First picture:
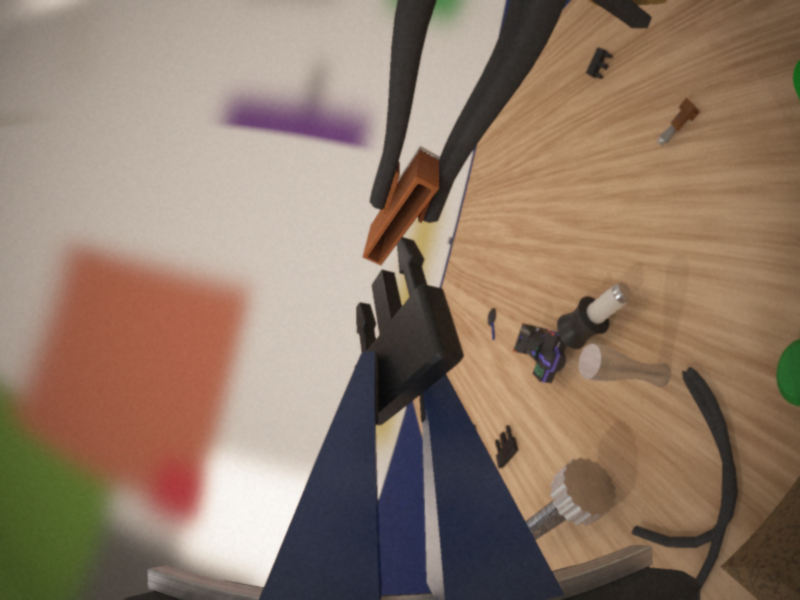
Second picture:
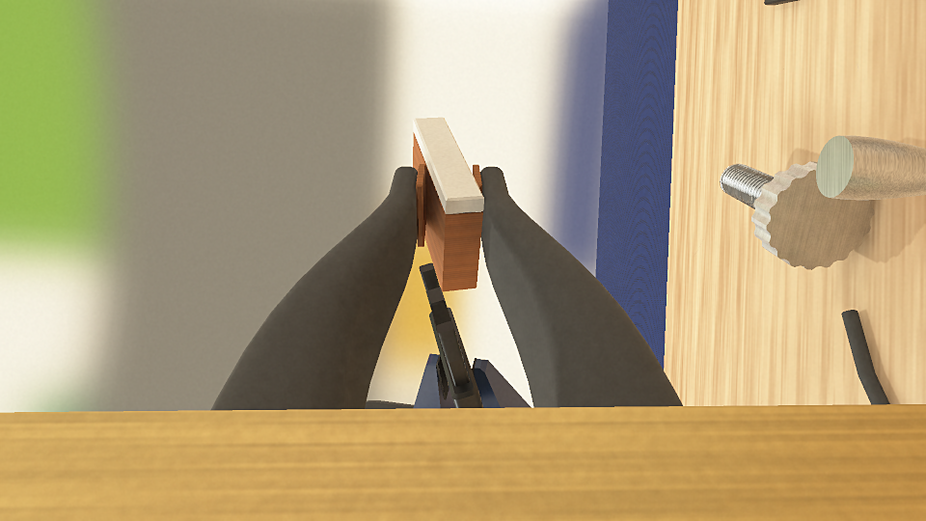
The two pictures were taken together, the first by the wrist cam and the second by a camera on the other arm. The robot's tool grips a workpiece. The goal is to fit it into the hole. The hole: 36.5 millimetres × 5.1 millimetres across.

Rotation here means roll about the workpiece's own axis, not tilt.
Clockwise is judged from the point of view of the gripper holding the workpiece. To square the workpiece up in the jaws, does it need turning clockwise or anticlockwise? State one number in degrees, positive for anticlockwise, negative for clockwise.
26.3

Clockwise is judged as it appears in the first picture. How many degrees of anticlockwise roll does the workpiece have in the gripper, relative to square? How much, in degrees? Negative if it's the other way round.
-26.3

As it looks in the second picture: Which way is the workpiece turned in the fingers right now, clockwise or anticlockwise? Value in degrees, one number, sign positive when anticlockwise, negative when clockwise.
26.3
